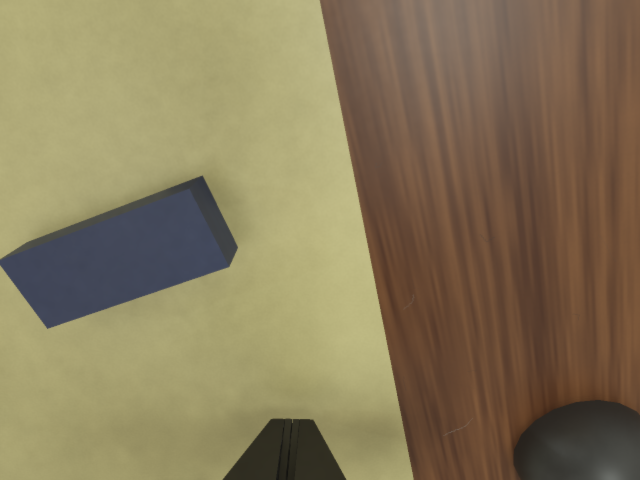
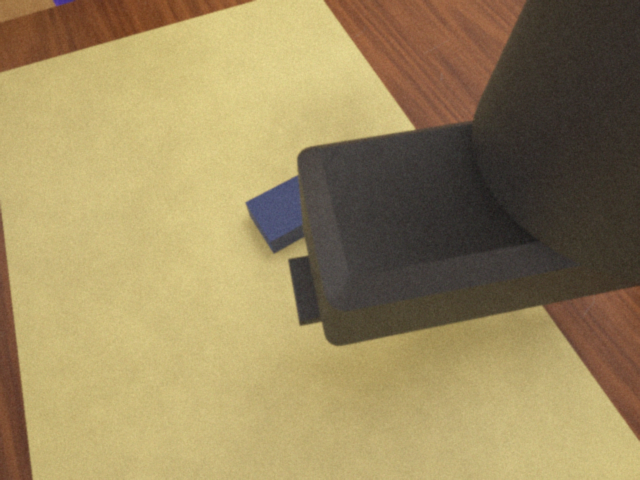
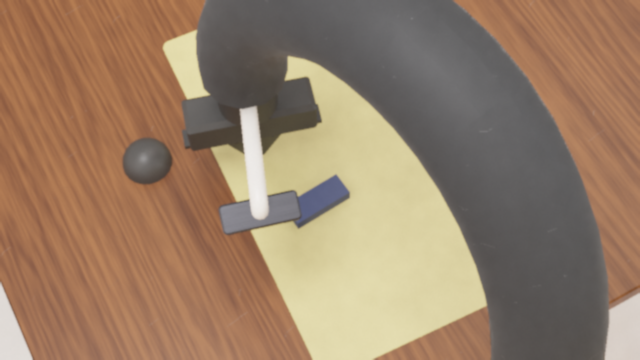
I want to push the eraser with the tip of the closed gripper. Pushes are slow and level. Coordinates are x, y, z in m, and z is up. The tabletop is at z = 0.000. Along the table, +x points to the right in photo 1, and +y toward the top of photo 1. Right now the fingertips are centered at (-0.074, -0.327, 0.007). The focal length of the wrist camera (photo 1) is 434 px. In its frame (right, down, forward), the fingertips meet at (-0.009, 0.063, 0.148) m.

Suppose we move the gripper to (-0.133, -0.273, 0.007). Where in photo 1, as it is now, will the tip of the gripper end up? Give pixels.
(86, 283)

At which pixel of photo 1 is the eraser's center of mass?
(123, 253)

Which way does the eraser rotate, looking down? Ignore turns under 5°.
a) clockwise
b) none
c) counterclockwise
a
